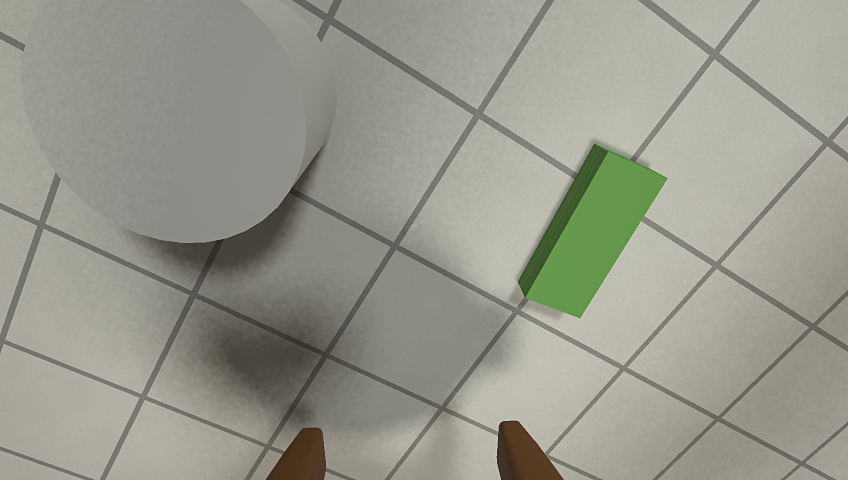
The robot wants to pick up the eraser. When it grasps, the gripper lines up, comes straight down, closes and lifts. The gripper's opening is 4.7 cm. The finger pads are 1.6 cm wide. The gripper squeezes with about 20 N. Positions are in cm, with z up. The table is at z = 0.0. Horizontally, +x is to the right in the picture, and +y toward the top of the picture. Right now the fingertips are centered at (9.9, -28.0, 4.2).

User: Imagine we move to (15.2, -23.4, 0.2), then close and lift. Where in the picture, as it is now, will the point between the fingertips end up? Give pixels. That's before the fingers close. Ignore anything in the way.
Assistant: (577, 232)

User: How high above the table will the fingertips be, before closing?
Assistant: 0.2 cm

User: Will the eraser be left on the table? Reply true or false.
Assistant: false

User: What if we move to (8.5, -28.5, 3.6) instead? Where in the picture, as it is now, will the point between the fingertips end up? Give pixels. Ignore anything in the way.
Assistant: (362, 445)
